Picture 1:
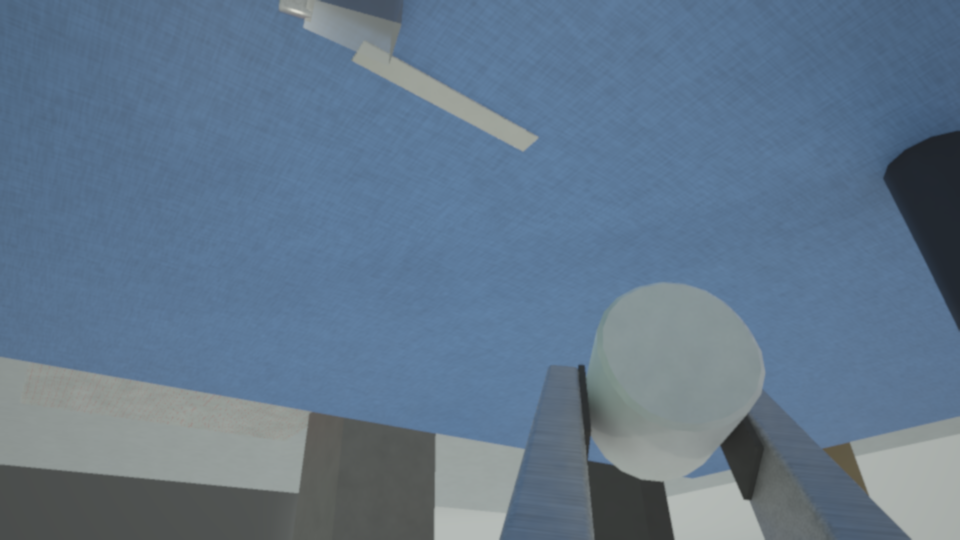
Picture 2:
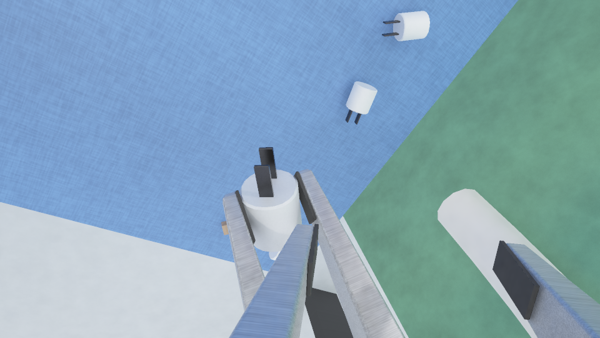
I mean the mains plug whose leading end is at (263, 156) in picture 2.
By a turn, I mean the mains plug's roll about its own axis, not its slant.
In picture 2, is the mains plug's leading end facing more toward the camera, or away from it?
toward

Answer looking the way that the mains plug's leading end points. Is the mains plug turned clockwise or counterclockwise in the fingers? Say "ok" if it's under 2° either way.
counterclockwise

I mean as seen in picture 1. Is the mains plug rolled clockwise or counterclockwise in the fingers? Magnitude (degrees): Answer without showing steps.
counterclockwise, 27.0°

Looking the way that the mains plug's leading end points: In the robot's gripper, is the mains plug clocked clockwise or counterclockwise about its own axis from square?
counterclockwise
